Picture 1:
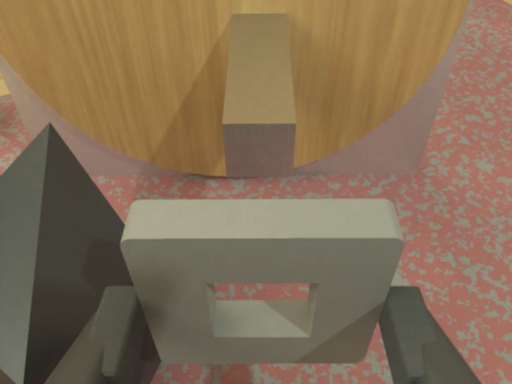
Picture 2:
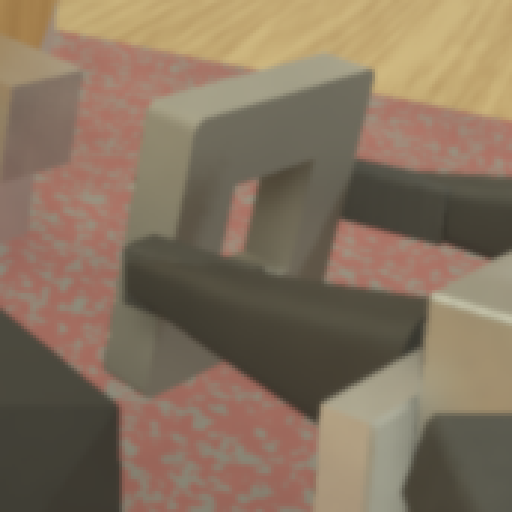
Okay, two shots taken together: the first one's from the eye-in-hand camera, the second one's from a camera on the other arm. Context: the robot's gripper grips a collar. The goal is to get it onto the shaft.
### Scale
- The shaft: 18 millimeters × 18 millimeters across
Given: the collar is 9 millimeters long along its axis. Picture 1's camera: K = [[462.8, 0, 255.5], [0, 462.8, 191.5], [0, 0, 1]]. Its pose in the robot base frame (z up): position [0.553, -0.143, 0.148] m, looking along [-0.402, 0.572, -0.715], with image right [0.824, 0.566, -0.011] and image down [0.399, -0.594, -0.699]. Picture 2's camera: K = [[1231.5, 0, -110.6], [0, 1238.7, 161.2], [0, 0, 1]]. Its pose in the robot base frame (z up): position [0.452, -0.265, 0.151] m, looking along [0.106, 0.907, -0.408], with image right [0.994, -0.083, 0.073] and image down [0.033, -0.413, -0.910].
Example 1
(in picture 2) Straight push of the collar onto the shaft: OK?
Yes. It's lined up and straight, so guide it straight on.
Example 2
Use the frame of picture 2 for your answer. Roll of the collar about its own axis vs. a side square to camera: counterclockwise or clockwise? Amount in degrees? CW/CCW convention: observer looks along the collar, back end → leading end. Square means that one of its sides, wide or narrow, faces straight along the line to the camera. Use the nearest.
counterclockwise, 28.0°
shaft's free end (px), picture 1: [259, 151]
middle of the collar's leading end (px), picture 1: [261, 274]
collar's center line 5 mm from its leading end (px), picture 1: [261, 296]
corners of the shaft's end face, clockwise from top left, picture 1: [222, 123], [296, 123], [292, 176], [226, 177]
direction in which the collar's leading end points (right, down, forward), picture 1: [0.00, -0.72, 0.70]
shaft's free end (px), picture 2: [42, 126]
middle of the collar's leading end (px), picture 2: [217, 208]
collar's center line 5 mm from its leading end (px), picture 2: [243, 221]
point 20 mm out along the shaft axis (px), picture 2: [128, 167]
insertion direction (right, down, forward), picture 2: [-0.63, -0.36, 0.69]
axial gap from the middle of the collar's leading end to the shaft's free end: 37.6 mm
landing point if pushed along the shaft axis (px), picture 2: [44, 126]
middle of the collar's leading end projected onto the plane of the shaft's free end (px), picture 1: [261, 152]
